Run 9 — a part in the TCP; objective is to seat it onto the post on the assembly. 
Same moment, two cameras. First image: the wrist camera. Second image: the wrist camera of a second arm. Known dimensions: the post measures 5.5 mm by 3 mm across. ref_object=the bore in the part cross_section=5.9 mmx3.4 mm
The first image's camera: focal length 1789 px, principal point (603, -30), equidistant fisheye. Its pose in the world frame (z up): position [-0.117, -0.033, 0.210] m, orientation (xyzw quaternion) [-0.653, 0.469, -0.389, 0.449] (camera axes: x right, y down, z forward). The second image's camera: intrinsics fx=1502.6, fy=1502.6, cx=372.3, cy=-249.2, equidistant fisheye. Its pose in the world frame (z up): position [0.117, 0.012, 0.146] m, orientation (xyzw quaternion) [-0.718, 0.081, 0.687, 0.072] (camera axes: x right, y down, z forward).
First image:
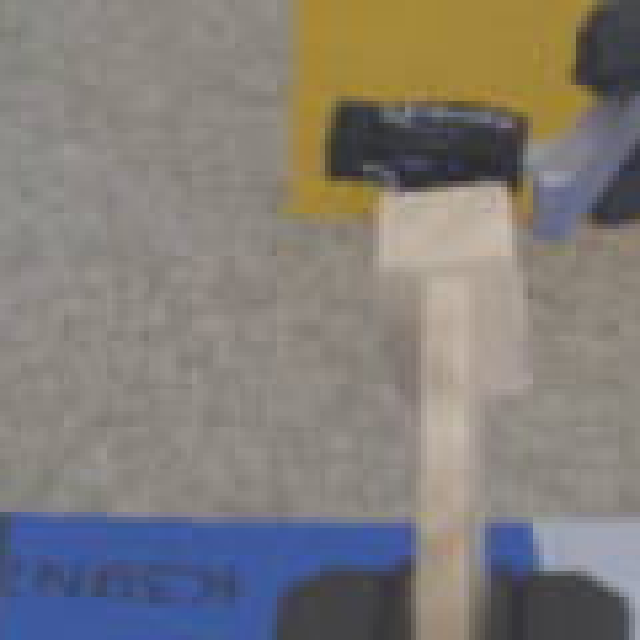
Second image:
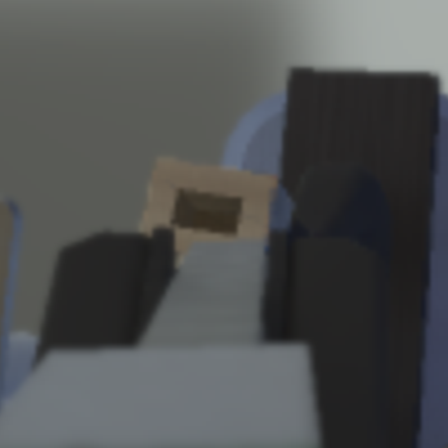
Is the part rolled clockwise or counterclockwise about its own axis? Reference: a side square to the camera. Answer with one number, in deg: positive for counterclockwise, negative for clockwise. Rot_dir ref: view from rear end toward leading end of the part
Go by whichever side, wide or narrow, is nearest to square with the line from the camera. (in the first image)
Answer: 8.4
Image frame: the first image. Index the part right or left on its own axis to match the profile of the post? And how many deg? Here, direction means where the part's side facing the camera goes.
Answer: right, 11.8°
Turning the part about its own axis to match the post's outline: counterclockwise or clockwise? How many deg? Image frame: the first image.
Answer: clockwise, 11.8°
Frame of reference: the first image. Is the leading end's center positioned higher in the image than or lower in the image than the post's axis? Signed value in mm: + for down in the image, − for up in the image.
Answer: -3
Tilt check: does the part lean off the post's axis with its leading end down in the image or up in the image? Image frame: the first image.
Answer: up
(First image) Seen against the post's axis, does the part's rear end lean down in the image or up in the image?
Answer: down
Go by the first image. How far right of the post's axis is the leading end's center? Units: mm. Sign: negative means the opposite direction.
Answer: -2
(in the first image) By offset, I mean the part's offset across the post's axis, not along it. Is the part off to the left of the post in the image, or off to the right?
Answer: It's off to the left.
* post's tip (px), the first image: (548, 209)
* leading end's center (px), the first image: (453, 255)
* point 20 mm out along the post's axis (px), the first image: (461, 319)
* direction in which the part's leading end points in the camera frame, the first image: [-0.07, -0.43, 0.90]
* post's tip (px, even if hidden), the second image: (229, 259)
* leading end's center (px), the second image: (206, 212)
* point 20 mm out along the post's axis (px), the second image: (236, 232)
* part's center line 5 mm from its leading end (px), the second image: (218, 225)
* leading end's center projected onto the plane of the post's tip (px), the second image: (197, 230)
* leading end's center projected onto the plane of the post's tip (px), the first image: (522, 174)
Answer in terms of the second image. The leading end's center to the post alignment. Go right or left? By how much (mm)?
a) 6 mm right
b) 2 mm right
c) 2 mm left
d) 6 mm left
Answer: b
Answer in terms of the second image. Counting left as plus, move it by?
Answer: -2 mm
